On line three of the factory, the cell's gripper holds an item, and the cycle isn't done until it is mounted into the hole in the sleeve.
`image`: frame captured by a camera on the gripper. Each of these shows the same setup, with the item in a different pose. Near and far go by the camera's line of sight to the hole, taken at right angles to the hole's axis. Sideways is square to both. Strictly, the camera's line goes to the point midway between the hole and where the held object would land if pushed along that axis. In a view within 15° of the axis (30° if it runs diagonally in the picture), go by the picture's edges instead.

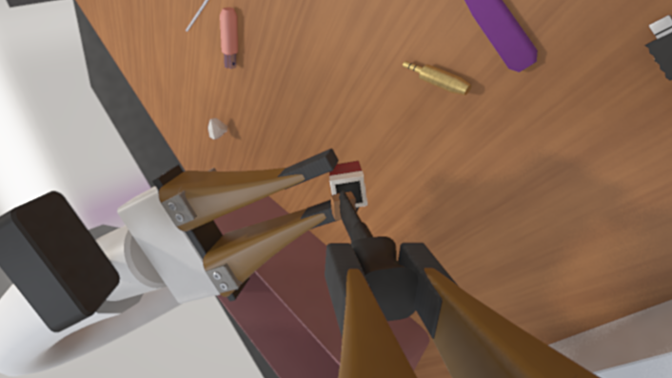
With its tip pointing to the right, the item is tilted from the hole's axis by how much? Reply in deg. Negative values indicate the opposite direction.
-8.4

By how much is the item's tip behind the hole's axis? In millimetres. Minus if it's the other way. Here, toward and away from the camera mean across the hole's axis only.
+3

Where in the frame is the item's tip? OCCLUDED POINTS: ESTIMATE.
[341, 202]

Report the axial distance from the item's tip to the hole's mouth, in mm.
3 mm

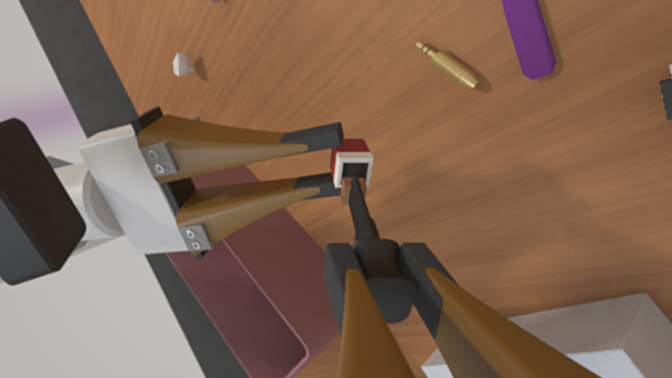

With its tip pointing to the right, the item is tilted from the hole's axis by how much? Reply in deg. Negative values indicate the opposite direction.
+1.9

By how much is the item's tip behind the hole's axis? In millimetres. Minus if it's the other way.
+5

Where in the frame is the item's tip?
[351, 186]

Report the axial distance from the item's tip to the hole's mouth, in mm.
3 mm

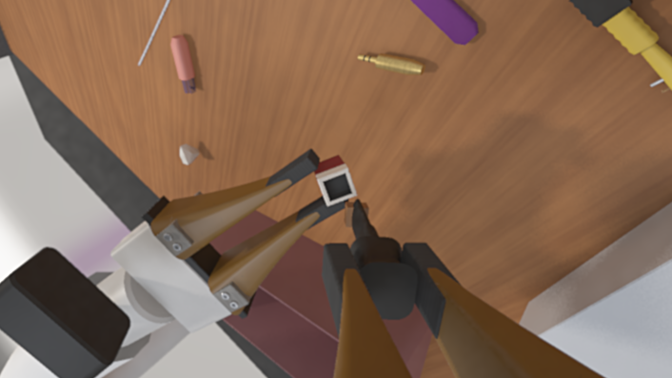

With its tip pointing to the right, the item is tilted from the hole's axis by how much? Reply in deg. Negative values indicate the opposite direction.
+3.1

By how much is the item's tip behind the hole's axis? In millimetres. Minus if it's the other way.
+11

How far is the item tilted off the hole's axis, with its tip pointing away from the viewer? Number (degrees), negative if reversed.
+7.5

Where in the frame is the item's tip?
[354, 211]

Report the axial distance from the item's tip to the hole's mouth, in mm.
10 mm

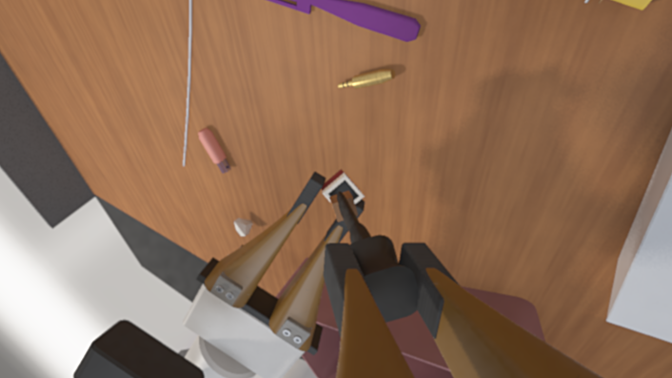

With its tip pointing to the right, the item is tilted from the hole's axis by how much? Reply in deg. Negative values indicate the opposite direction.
-6.5

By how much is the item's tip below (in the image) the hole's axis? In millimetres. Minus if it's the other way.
-1

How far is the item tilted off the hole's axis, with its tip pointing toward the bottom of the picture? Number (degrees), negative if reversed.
-11.1

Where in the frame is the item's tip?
[341, 202]

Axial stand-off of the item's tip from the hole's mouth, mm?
Can't tell exactly from nearly end-on: probably 18 to 40 mm. A side view would settle it.

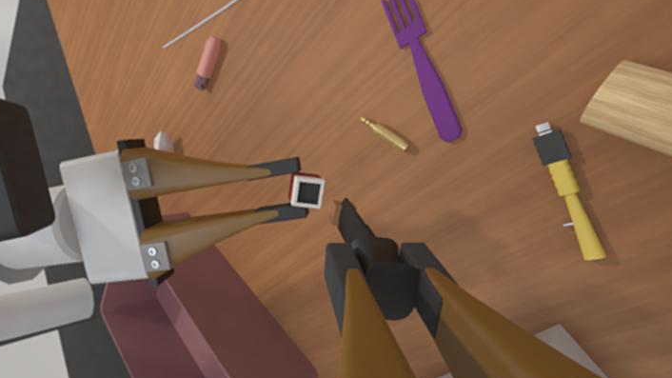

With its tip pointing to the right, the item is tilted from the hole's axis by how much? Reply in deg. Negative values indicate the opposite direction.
+1.3

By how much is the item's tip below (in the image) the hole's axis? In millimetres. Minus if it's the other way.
+3

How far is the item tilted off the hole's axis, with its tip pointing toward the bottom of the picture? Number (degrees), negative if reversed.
-6.3

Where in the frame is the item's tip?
[340, 210]

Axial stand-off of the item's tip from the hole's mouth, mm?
Can't tell exactly from nearly end-on: probably 19 to 41 mm. A side view would settle it.

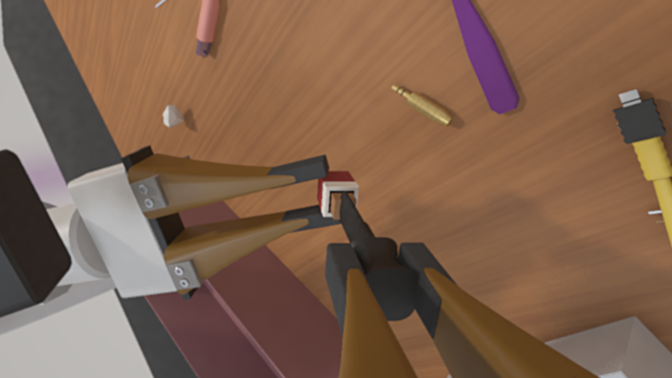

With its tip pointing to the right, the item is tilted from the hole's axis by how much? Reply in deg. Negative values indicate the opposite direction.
0.0

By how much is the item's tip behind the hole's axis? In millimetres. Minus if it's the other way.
0

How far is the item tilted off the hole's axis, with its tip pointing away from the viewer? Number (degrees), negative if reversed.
0.0

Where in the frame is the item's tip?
[341, 202]

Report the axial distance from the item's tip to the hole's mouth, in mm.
0 mm

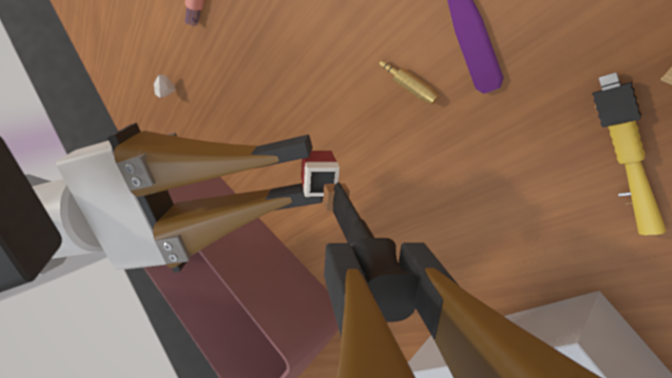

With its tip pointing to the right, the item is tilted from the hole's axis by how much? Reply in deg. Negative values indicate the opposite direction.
-3.6

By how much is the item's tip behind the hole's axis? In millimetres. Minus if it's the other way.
+3

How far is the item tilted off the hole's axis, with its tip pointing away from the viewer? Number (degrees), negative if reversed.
-1.6

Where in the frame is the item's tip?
[333, 192]

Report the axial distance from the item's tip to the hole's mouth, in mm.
8 mm

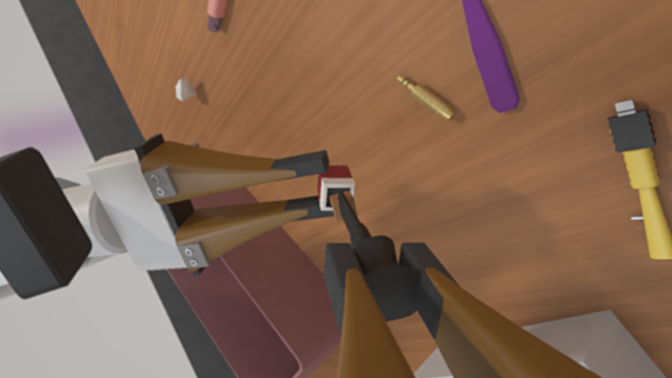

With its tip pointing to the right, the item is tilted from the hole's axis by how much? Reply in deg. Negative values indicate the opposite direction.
-4.6

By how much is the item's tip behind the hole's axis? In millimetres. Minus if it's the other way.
-4

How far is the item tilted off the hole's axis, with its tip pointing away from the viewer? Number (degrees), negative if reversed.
+5.4

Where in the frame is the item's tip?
[341, 202]

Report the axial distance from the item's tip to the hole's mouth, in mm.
12 mm
